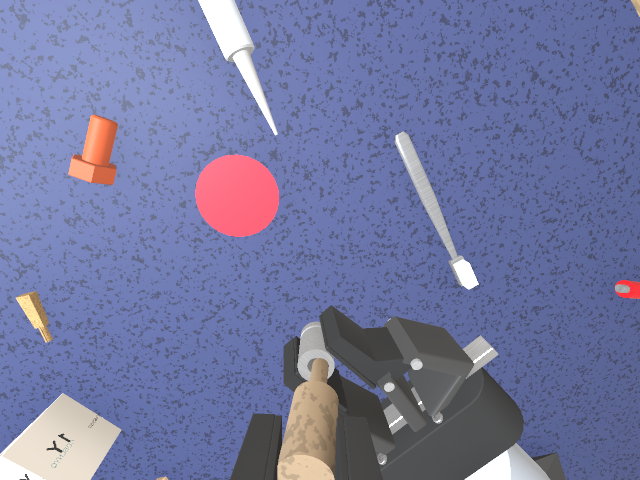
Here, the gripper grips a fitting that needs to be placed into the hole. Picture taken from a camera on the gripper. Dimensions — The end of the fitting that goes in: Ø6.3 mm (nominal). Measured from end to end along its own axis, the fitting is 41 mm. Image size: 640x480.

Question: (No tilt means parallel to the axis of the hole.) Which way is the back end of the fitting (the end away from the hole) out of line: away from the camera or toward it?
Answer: Away from the camera

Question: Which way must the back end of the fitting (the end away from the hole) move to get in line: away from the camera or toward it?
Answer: Toward it

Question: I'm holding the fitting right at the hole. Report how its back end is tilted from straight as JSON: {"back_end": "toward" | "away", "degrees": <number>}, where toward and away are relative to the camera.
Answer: {"back_end": "away", "degrees": 4.6}

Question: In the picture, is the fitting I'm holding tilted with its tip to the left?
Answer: No

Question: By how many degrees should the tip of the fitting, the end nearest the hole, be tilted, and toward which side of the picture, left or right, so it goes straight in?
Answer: 6.2° to the left

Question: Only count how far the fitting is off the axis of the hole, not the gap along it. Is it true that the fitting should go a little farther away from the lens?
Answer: Yes

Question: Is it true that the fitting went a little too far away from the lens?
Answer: No

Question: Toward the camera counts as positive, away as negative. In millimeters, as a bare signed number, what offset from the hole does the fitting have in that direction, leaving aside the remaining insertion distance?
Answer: 2.9

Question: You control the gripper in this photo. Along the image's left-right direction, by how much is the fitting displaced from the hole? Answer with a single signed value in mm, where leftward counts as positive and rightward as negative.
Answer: -1.8 mm
